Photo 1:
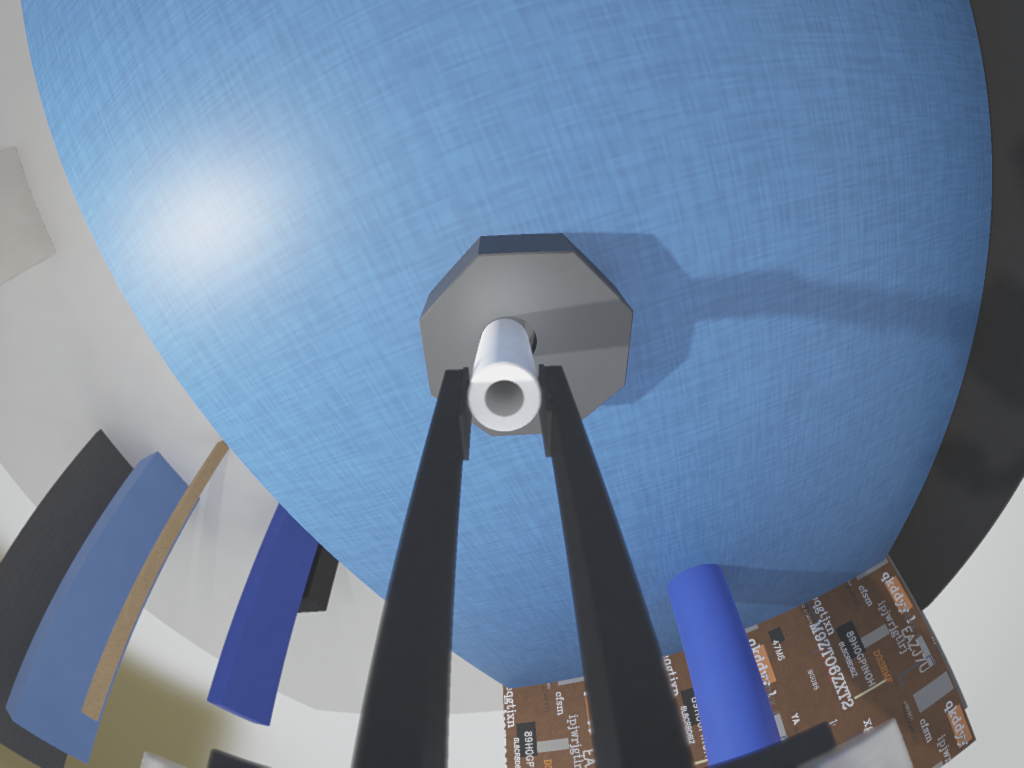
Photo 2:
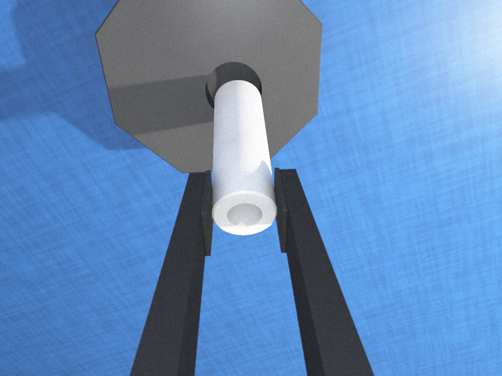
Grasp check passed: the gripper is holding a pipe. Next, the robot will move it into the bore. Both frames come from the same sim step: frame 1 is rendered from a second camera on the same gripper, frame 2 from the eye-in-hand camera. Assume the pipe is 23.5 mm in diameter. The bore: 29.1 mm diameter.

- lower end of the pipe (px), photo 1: (504, 342)
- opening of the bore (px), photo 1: (508, 342)
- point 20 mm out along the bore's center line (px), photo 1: (509, 362)
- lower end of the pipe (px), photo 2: (237, 101)
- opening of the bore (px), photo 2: (233, 90)
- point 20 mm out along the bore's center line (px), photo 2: (233, 102)
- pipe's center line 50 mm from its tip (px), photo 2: (241, 166)
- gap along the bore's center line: 6.5 mm
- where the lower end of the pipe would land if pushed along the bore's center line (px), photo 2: (237, 97)
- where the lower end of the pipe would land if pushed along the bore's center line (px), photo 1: (504, 336)
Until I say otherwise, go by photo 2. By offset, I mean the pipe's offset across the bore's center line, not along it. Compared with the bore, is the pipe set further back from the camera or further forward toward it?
Further back
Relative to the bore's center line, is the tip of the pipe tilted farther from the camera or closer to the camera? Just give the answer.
closer
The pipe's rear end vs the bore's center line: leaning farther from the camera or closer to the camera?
farther
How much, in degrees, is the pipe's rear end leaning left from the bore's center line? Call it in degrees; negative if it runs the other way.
-1
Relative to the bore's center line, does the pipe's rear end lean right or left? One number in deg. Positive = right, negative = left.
+1
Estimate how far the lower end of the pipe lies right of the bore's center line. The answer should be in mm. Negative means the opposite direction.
+2.0
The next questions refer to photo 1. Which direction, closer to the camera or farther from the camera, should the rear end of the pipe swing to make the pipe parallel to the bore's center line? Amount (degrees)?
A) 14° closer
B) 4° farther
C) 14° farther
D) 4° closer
C
